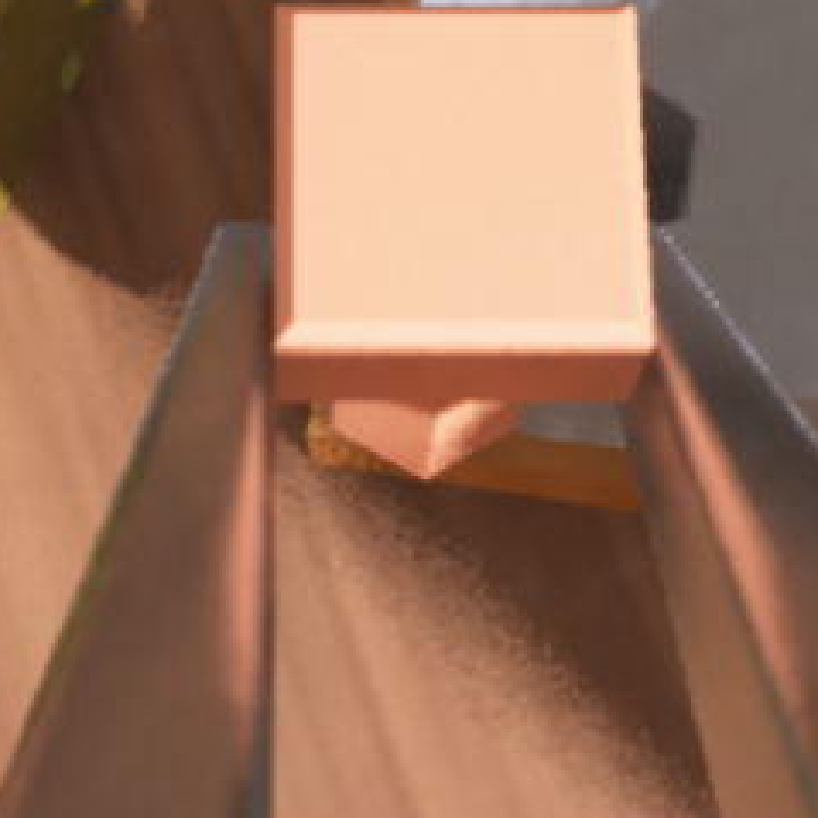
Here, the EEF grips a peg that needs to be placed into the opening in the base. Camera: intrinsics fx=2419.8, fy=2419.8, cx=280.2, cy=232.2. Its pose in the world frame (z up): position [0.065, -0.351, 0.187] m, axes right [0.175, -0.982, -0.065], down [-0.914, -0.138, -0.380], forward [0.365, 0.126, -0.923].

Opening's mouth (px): x=598, y=153
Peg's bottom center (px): x=422, y=378
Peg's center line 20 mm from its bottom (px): x=440, y=280
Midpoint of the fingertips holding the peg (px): x=436, y=272
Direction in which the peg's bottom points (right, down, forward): [0.00, 0.36, 0.93]
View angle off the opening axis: 24 degrees
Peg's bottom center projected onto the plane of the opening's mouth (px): x=422, y=390
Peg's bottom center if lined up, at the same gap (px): x=600, y=139
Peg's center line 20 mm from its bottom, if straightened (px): x=418, y=274
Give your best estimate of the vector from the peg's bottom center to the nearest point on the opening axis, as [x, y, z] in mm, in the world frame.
[19.9, -9.9, 0.0]
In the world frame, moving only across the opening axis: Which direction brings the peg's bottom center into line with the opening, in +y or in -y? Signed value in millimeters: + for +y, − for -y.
-9.9
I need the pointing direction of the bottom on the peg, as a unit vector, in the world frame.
[0.01, 0.07, -1.00]
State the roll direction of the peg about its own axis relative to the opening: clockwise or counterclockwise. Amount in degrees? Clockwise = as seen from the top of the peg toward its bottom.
10 degrees counterclockwise
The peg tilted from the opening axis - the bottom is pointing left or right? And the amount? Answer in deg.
4 degrees left
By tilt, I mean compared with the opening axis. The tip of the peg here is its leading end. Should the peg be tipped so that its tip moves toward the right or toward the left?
Its tip should move toward the right.
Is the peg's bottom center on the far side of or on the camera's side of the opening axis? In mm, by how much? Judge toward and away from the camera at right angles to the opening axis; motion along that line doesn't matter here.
19.1 mm to the camera's side
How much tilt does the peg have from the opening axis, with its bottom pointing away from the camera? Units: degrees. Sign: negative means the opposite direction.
1
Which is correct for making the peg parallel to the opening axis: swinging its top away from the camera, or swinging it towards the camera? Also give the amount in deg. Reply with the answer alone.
1 degree away
